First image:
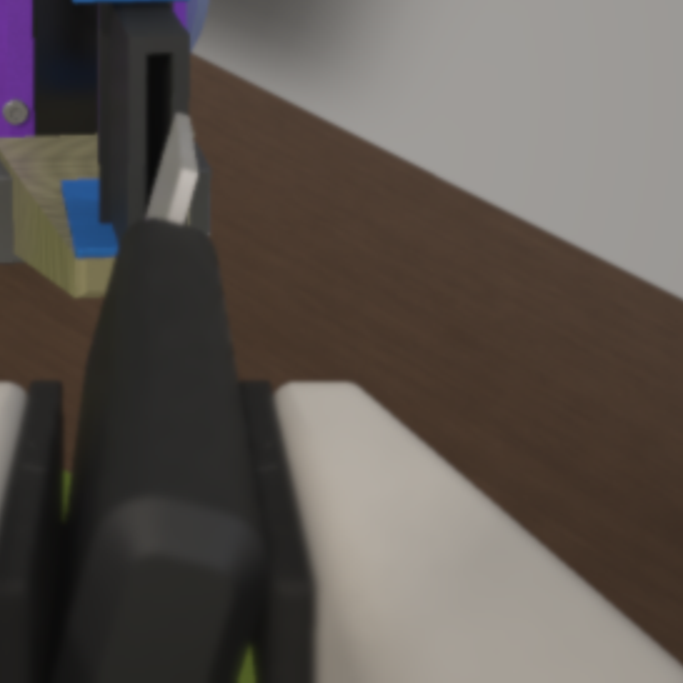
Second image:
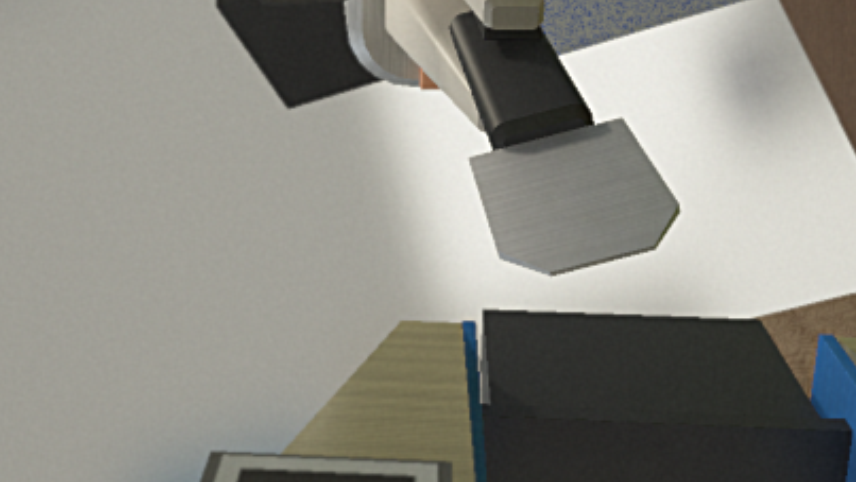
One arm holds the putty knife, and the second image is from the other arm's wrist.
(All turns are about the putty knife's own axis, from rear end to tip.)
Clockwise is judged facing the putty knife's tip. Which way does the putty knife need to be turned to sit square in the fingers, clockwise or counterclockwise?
clockwise
